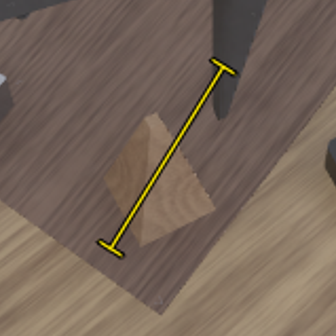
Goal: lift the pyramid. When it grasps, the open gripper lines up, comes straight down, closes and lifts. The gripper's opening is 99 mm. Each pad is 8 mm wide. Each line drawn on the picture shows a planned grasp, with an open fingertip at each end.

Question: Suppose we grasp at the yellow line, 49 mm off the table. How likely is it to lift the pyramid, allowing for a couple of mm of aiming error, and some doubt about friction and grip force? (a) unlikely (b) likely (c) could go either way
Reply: a
